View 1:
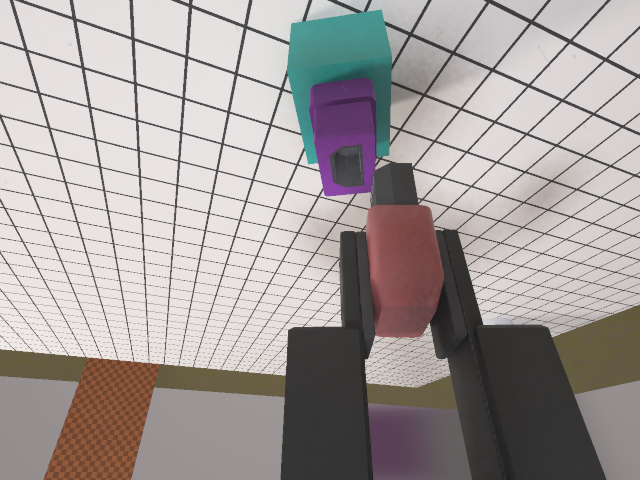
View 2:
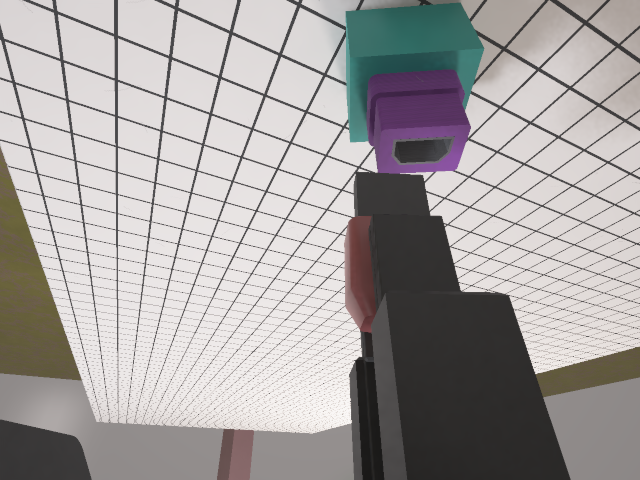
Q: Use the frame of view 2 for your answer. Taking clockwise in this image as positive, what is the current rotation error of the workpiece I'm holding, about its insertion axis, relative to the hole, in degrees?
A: +7°
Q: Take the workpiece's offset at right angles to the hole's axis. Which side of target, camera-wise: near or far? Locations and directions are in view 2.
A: Near.
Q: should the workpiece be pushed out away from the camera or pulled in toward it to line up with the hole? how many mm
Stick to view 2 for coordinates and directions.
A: pushed out away from the camera, 16 mm
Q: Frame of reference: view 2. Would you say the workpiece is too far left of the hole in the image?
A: Yes
